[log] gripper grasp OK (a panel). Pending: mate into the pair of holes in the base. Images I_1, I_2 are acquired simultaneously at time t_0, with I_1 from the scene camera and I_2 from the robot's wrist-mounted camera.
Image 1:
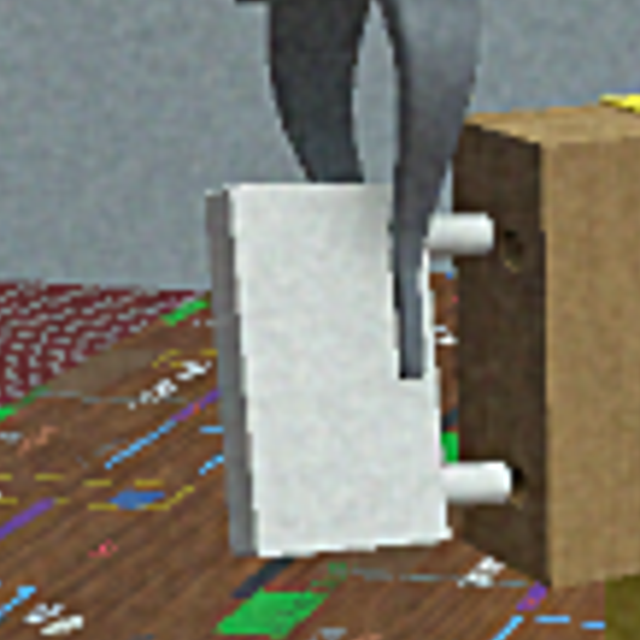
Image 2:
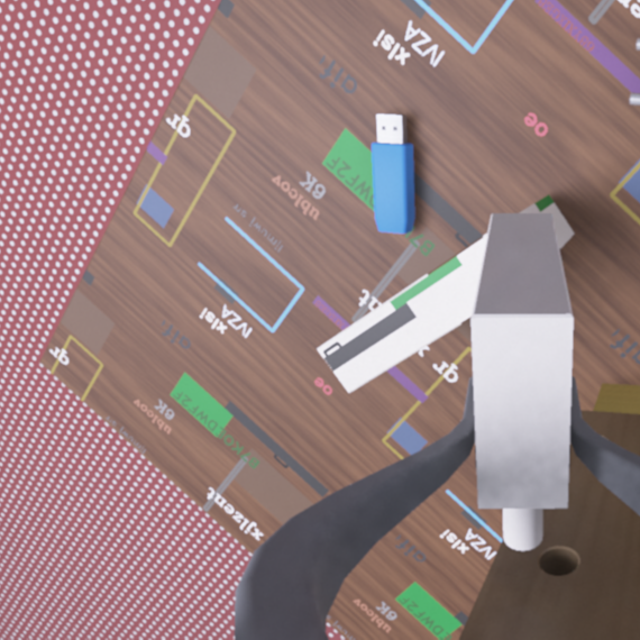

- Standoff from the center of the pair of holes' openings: 10.1 mm
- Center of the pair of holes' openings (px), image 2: (578, 492)

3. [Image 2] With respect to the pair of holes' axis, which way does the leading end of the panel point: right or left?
Left

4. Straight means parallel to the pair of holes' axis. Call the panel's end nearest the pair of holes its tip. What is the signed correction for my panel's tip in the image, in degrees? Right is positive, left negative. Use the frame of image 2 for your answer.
3°
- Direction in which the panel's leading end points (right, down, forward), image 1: [0.82, -0.07, 0.57]

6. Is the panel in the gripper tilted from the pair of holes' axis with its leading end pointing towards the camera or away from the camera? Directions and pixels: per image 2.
Away

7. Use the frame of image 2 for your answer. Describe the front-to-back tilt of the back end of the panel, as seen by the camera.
Leaning toward the camera
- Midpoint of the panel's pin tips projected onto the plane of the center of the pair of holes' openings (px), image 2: (525, 502)

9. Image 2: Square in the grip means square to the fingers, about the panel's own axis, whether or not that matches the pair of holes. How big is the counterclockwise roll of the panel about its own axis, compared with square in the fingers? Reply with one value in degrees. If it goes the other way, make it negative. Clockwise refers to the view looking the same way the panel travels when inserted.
0
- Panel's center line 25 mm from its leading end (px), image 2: (522, 366)
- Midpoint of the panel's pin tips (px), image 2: (522, 464)
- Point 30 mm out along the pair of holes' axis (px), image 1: (371, 389)
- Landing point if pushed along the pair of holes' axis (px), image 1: (543, 352)
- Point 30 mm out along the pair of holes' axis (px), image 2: (574, 376)
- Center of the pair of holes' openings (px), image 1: (514, 369)
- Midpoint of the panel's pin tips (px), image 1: (495, 358)

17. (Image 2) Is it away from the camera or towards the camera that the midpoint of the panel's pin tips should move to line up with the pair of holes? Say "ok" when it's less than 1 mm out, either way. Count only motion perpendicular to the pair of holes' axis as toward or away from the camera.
Away
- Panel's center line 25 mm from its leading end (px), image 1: (367, 365)

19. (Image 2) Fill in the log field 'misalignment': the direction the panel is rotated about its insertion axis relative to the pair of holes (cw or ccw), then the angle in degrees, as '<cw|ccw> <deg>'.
ccw 15

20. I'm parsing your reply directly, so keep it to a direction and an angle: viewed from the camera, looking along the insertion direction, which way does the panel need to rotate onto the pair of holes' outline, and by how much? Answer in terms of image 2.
clockwise 15°
